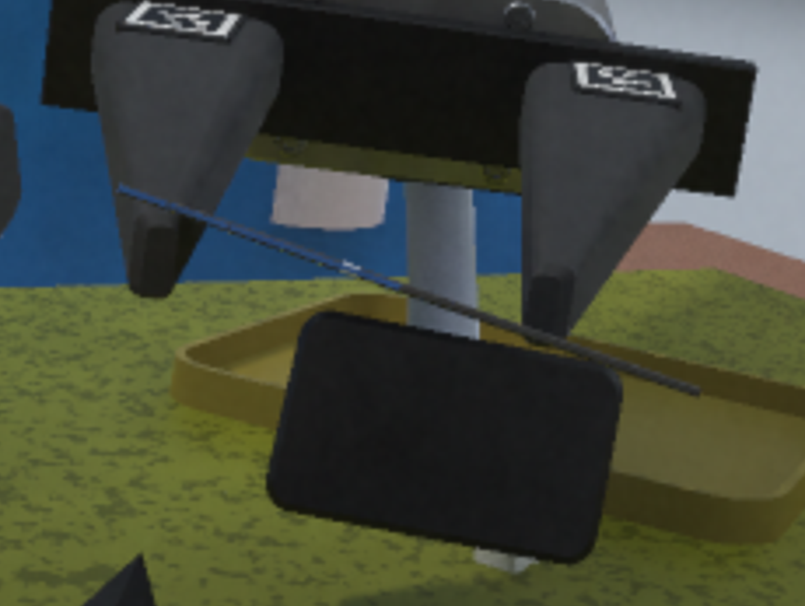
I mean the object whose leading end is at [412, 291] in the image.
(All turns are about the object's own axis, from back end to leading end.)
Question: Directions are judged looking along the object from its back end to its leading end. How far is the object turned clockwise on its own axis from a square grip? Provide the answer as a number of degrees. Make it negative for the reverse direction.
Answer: -12.0

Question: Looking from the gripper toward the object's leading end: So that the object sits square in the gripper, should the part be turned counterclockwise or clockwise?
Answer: Clockwise

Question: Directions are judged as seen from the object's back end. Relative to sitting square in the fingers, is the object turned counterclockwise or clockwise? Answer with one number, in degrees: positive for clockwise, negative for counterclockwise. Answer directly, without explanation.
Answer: -12.0
